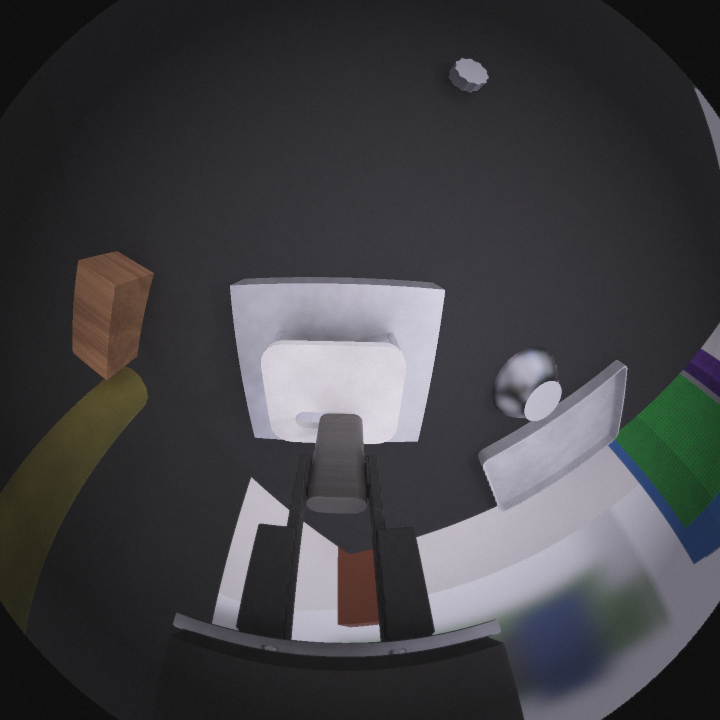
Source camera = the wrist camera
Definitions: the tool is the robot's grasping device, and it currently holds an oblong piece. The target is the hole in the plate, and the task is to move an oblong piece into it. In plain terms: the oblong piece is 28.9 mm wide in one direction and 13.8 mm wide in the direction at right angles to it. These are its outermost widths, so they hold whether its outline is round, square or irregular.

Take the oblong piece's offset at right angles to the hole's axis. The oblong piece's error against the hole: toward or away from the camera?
Toward

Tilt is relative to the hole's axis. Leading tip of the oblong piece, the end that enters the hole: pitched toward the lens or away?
Away

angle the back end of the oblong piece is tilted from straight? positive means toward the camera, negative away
+2°

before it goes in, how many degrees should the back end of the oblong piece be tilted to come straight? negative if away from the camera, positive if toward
-2°

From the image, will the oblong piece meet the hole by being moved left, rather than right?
Yes

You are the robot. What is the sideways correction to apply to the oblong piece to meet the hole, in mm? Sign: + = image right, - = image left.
-16.4 mm
